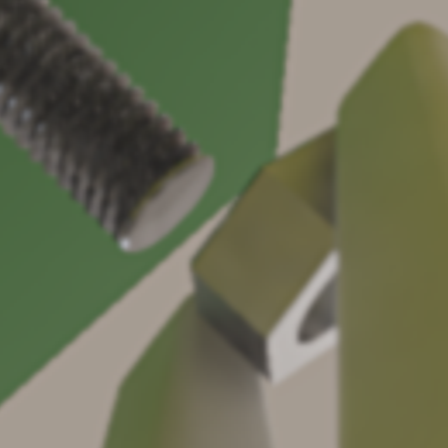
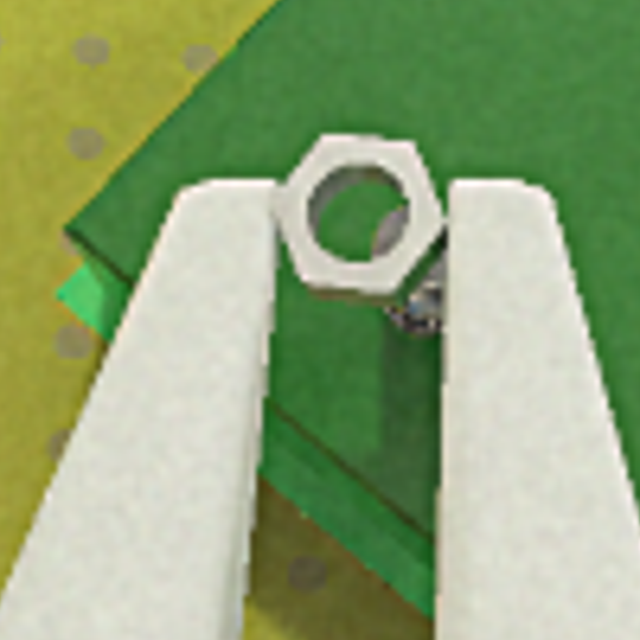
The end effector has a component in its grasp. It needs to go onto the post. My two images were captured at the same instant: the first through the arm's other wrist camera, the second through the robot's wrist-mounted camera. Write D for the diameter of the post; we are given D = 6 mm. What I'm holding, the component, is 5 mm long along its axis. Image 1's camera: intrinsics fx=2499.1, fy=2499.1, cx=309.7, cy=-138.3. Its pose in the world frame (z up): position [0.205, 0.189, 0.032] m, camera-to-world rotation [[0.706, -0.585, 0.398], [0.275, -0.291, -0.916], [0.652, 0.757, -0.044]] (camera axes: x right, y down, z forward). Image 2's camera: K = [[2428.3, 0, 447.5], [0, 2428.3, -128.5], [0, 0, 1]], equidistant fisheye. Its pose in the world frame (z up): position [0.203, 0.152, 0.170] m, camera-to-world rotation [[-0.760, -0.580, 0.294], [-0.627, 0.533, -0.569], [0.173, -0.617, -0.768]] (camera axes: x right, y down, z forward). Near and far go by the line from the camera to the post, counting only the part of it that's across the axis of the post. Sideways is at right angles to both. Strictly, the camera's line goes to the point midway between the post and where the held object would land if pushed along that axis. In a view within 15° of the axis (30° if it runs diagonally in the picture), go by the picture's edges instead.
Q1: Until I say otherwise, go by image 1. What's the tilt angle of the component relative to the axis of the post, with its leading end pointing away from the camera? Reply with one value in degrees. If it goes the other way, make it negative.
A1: 3
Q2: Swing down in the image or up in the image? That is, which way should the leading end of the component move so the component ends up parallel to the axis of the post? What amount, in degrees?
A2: Up, 2 deg
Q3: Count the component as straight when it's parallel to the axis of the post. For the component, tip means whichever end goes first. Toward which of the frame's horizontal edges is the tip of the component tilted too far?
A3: Toward the bottom edge
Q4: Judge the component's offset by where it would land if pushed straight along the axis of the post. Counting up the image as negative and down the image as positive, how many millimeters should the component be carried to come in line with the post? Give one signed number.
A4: +3 mm
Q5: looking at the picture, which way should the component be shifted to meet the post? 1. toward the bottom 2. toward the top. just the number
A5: 1
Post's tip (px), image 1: (171, 206)
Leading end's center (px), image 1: (264, 215)
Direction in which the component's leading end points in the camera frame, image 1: [-0.72, -0.58, 0.38]
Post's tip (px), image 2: (416, 246)
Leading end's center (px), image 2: (368, 231)
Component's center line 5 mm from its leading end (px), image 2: (358, 212)
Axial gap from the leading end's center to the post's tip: 4 mm
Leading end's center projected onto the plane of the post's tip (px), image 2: (372, 247)
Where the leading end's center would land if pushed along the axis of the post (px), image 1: (206, 159)
